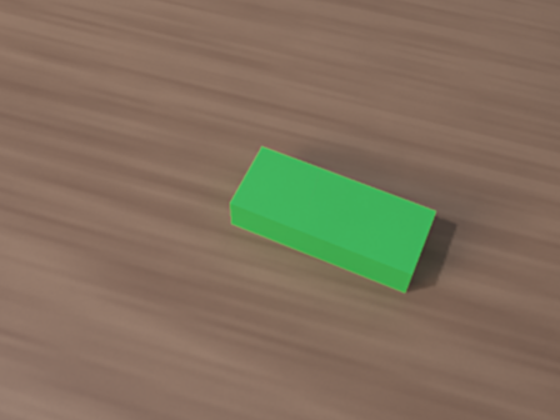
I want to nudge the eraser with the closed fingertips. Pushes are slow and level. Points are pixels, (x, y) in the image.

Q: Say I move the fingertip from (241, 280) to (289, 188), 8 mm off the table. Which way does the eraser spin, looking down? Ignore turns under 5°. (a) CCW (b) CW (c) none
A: b
